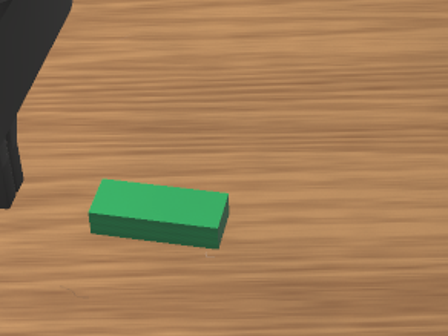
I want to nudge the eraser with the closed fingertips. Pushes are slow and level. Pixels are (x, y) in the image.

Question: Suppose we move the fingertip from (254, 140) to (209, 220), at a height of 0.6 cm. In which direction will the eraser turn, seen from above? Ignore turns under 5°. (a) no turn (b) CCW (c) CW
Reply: c
